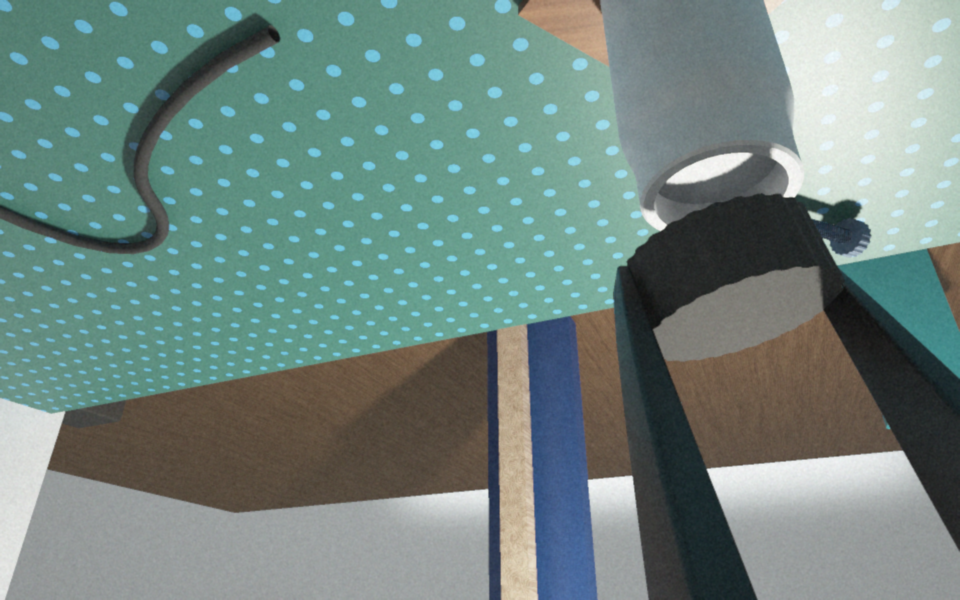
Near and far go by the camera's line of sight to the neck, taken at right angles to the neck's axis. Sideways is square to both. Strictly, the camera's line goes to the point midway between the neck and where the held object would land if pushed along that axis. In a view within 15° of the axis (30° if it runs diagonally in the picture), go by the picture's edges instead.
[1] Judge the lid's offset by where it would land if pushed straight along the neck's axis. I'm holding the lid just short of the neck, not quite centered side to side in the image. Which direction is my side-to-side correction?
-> Rightward.
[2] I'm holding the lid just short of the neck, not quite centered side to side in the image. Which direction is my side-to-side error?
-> Leftward.
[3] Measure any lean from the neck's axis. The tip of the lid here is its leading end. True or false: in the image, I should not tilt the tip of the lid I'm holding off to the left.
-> True
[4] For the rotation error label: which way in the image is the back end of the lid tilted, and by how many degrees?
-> Right, 10°
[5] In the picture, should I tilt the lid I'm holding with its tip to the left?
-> No
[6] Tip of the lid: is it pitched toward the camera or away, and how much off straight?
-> Toward, 5°
